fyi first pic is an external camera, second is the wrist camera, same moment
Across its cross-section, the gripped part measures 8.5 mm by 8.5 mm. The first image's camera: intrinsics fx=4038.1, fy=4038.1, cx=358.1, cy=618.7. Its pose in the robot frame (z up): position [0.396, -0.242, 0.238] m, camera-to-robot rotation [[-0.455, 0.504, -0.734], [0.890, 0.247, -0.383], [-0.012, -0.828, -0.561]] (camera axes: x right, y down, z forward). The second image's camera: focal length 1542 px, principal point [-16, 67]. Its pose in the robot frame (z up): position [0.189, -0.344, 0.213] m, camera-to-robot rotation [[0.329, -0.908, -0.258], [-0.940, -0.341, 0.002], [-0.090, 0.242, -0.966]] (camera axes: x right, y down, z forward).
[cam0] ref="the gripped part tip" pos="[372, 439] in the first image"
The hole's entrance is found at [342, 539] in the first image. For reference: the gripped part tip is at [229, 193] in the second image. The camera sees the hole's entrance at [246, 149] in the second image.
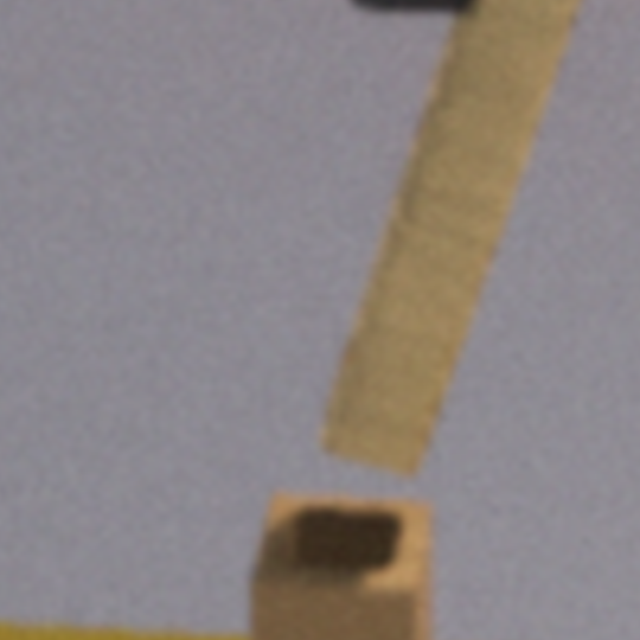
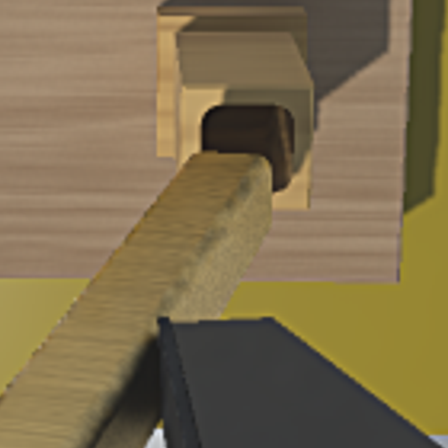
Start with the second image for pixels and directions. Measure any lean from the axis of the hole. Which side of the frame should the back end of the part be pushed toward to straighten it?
Right
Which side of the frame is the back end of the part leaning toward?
Left
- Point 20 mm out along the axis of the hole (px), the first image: [338, 328]
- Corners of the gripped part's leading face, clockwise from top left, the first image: [326, 399], [424, 427], [418, 480], [318, 452]
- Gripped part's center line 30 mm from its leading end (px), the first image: [478, 123]
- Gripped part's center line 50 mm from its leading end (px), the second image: [70, 428]
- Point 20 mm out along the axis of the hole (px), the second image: [263, 212]
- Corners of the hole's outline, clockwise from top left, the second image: [200, 104], [294, 104], [292, 193], [199, 192]
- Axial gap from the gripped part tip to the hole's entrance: 9 mm
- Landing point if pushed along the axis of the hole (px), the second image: [224, 167]
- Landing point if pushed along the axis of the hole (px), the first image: [373, 527]
